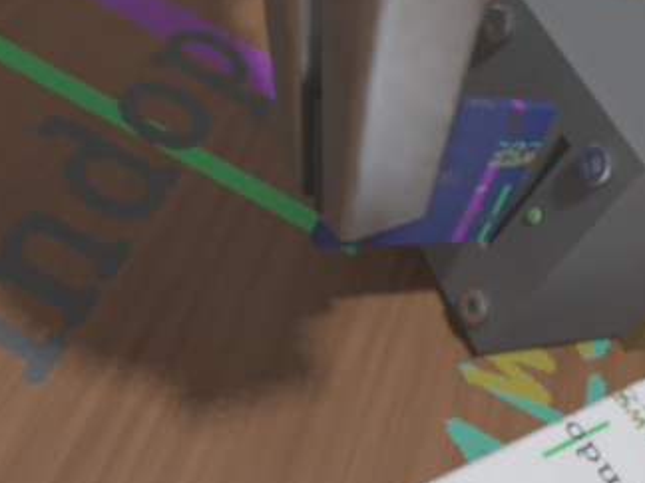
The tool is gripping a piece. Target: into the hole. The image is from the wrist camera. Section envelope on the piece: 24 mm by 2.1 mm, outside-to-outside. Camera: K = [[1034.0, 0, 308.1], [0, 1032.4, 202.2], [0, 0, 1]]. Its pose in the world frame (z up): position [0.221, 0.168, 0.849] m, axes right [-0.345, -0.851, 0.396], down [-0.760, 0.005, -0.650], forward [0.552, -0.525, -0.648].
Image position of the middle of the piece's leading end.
(519,173)
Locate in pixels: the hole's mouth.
(521,194)
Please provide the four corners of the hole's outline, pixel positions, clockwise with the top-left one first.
(561,132), (571,146), (484,251), (477,238)
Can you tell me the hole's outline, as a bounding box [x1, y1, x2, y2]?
[477, 132, 571, 251]
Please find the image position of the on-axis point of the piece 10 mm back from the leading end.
(467,173)
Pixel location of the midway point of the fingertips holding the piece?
(352,190)
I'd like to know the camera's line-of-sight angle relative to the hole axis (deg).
46°
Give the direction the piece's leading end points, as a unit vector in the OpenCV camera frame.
[0.85, -0.02, 0.53]
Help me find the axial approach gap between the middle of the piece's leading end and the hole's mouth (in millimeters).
3 mm
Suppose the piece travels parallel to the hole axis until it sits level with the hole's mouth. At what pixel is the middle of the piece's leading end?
(536,173)
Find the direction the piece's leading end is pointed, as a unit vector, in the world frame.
[0.01, -1.00, 0.00]
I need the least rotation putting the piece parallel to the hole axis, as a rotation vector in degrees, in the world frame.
[0, 0, 1]
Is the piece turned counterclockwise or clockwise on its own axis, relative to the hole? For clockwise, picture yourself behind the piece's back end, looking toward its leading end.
Counterclockwise
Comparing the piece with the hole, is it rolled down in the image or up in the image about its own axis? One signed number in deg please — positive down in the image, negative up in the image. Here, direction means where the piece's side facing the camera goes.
-11
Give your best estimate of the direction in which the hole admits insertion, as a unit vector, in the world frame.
[0.02, -1.00, 0.00]
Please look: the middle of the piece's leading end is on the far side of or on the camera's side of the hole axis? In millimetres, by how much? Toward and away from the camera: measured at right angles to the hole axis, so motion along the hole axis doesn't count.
Camera's side, 3 mm
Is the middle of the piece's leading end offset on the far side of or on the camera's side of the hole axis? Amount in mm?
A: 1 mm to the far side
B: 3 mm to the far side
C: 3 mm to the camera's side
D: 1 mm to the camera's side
C
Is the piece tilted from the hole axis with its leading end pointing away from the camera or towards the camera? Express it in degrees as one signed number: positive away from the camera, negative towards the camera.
-1
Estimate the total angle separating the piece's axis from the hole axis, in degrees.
1°
